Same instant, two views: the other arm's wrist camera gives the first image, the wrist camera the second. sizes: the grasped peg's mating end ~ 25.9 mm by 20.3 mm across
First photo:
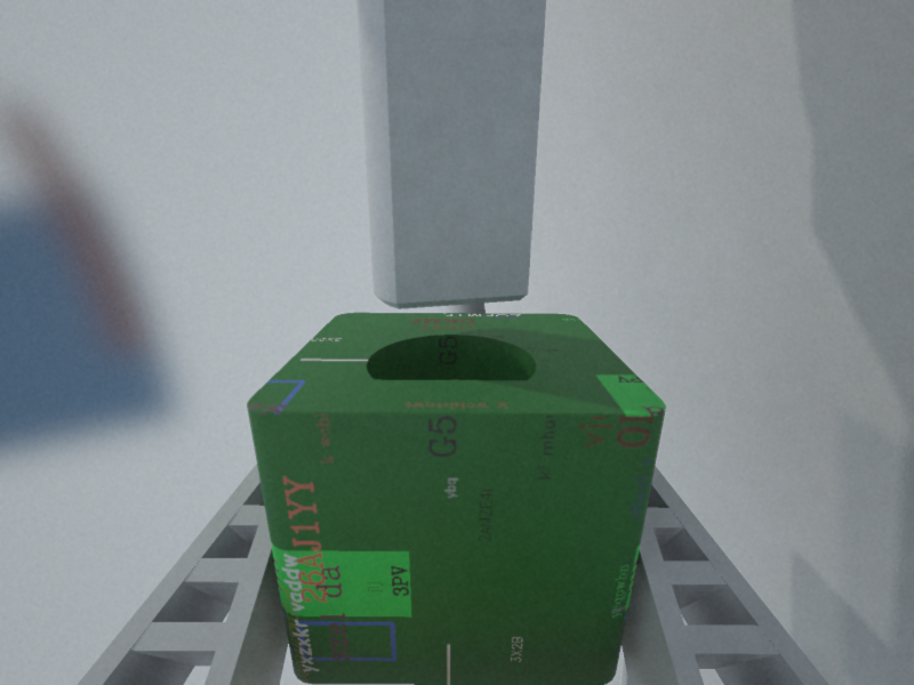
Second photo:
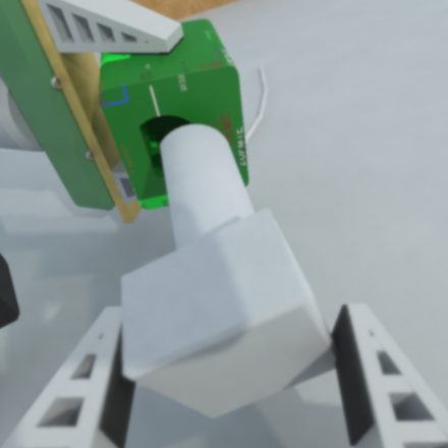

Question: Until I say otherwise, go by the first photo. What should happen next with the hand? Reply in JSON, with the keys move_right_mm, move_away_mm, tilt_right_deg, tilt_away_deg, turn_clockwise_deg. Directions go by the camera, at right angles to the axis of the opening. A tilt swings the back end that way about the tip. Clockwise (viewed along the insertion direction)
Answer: {"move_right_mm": 0.1, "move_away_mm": -8.4, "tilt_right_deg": 0, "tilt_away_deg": 0, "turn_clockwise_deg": 18}
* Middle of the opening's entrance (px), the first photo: (451, 360)
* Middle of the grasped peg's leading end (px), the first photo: (450, 296)
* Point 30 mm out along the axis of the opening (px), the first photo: (451, 152)
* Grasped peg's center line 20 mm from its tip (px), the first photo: (451, 169)
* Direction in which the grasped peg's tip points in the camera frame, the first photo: [-0.01, 0.95, 0.33]
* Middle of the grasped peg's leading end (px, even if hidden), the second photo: (193, 156)
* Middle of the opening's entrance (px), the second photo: (168, 148)
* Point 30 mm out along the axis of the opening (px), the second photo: (177, 201)
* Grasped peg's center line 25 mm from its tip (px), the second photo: (205, 201)
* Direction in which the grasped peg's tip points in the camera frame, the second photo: [-0.24, -0.70, 0.67]
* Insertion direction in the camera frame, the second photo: [-0.24, -0.70, 0.67]
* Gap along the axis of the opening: 8.4 mm
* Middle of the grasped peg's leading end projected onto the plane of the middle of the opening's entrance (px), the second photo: (190, 143)
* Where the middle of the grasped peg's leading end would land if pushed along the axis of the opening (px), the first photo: (450, 342)
